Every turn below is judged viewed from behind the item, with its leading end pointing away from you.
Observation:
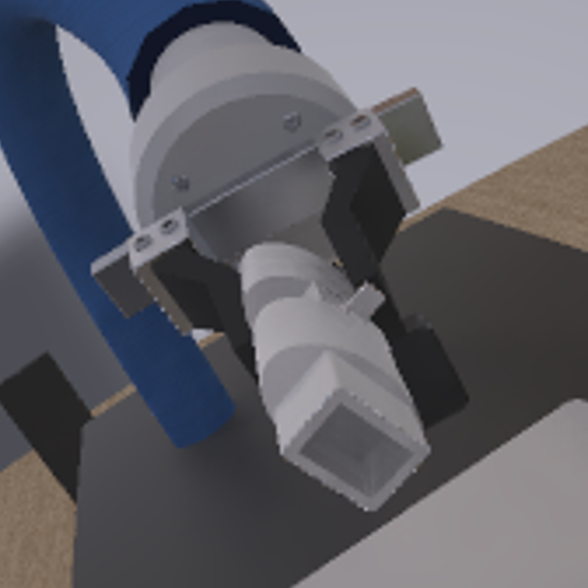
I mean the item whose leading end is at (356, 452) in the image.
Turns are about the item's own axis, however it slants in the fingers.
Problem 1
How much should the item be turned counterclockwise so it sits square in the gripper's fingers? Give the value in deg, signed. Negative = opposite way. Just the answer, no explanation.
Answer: 23.1
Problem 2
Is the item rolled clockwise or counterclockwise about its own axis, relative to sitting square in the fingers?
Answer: clockwise
